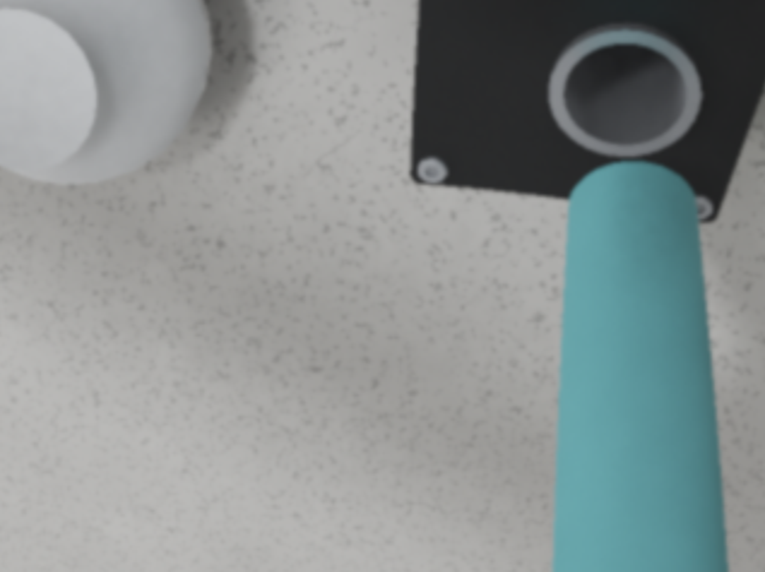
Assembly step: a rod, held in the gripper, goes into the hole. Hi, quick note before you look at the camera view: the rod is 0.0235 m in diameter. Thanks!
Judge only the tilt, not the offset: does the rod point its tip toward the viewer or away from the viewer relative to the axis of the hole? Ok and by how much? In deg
Toward, 5.0°
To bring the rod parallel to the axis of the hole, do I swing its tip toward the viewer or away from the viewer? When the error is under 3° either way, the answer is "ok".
Away
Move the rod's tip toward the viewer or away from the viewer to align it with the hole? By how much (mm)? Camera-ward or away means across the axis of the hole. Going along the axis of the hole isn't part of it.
Toward, 11.2 mm
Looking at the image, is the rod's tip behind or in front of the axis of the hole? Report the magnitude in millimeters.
Behind, 11.2 mm
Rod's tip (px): (632, 211)
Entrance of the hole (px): (624, 95)
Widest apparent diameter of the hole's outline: 123 px
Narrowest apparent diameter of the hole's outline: 102 px
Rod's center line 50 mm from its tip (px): (637, 424)
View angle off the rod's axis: 39.0°
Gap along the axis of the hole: 27.5 mm
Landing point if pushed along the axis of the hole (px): (633, 141)
